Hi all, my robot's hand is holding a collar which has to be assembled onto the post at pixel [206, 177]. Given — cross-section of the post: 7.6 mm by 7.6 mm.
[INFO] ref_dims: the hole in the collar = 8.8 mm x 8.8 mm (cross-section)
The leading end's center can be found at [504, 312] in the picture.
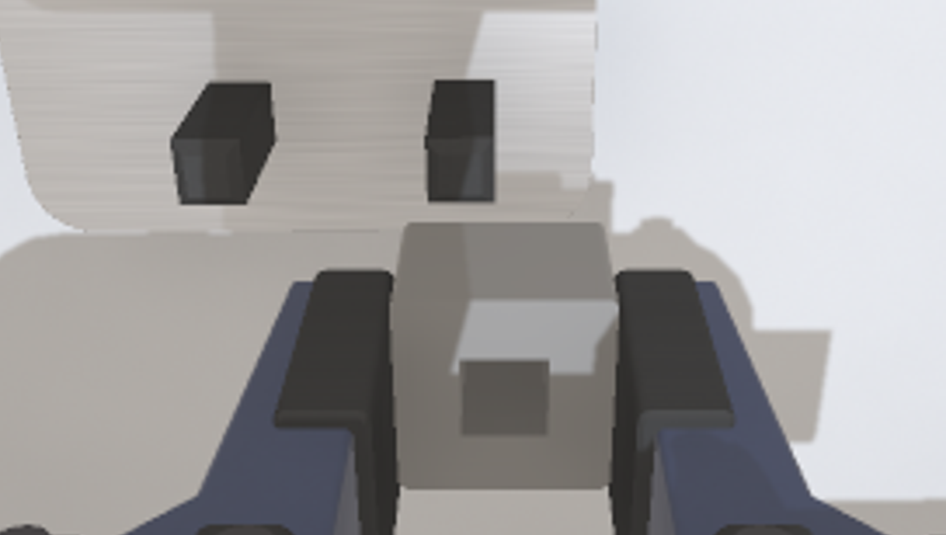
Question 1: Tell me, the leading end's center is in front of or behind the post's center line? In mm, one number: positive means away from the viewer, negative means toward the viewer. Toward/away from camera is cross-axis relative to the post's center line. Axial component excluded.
+4
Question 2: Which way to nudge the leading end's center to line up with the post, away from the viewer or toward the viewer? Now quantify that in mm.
Toward, 4 mm
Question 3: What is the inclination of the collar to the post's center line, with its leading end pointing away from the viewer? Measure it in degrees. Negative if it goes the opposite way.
0
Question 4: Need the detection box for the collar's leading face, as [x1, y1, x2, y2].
[402, 221, 606, 396]
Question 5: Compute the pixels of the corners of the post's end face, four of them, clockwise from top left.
[181, 156], [225, 156], [230, 197], [187, 197]
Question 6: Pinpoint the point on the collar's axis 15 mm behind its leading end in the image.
[504, 379]
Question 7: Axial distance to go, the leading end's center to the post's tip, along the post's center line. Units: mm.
6 mm
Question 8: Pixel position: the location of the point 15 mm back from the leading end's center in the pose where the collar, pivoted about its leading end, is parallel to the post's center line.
[504, 379]
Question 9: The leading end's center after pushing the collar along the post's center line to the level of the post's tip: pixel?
[504, 287]
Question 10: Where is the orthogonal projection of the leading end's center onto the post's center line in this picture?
[194, 199]
